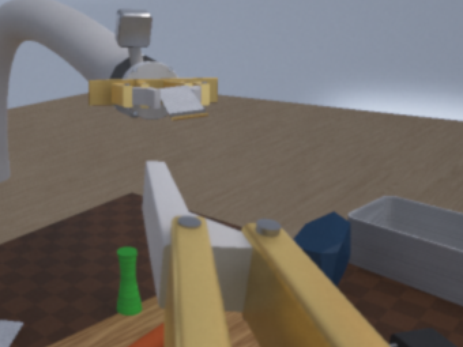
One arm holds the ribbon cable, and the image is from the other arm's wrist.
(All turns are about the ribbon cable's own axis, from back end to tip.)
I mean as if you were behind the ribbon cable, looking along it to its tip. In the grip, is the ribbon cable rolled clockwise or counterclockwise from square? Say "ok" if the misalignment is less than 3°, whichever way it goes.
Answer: clockwise
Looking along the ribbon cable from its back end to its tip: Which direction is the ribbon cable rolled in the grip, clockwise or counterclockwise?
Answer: clockwise
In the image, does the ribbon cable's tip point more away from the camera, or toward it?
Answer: toward
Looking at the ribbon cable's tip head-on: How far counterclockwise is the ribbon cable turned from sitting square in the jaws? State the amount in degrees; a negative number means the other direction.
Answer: 6
